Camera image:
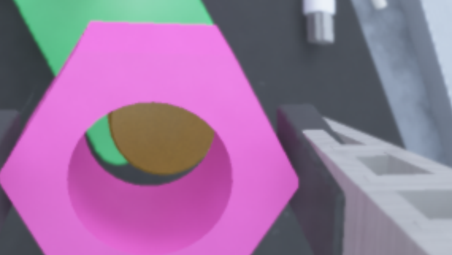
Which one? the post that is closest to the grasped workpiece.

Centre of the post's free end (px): (164, 119)
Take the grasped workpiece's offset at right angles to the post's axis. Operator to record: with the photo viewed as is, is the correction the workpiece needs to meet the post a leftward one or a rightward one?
Rightward
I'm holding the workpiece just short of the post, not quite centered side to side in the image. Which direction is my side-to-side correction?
Rightward.
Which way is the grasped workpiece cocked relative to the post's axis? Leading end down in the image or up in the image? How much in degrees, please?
9° up
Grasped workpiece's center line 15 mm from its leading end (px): (150, 163)
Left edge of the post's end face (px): (111, 120)
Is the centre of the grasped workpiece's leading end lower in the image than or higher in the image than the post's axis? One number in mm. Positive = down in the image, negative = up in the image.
-1.6
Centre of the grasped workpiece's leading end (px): (149, 125)
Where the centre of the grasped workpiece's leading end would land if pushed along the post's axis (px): (148, 112)
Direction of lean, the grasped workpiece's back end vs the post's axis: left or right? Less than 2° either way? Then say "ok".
ok
